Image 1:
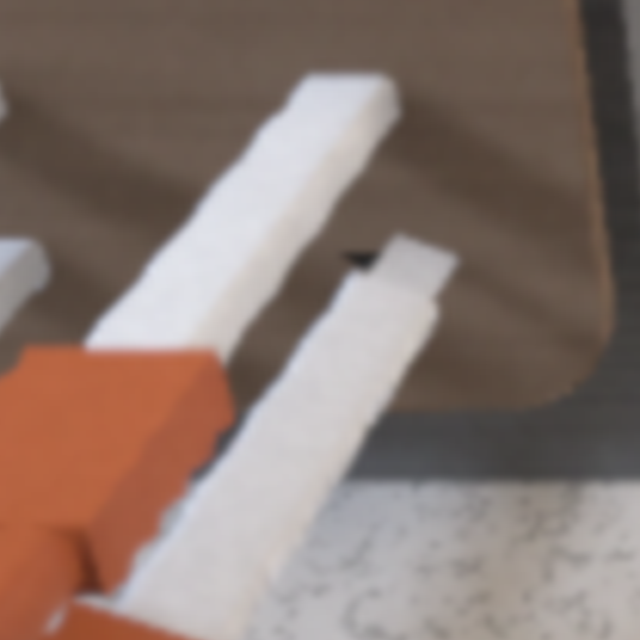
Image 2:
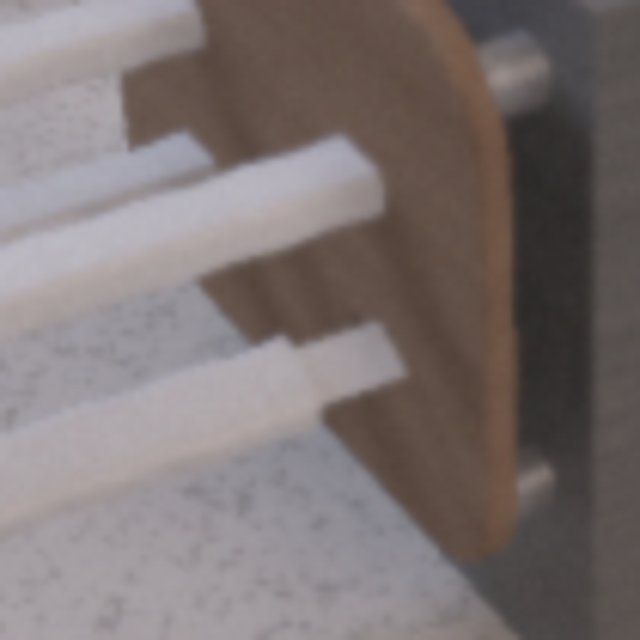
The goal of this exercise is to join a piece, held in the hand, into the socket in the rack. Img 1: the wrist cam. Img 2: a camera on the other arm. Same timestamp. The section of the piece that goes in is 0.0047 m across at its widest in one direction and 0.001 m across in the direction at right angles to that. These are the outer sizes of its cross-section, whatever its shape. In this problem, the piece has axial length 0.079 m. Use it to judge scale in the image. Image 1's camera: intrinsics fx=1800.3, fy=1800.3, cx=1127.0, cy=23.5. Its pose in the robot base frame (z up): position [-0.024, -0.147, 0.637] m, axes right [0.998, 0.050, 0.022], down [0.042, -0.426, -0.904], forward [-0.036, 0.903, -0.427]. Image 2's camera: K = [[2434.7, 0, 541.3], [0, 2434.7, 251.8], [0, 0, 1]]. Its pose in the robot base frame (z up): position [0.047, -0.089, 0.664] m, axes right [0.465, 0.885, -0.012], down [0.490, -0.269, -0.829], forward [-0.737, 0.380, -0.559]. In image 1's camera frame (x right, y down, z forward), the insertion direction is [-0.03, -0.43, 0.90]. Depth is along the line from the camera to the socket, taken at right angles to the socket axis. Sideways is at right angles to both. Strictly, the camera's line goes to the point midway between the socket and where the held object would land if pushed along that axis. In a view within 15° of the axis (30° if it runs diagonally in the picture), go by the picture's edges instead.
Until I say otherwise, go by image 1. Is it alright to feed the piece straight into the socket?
Not yet. Turn the piece 24° anticlockwise, as seen from its tail end. Move the piece 2.4 mm to the left and 2.8 mm further from the camera. Then slide it straight in.
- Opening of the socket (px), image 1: (380, 261)
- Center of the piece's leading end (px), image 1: (426, 251)
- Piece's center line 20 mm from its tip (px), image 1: (313, 420)
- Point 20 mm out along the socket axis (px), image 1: (274, 430)
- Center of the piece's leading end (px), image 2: (392, 351)
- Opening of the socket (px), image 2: (370, 337)
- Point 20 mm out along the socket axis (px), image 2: (112, 432)
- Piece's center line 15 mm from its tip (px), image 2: (194, 419)
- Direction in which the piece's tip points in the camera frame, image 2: [0.87, -0.29, 0.41]
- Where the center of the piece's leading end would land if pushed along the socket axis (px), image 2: (394, 350)
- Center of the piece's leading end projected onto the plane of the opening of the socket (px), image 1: (427, 249)

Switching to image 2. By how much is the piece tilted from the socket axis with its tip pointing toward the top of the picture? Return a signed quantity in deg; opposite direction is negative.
-1
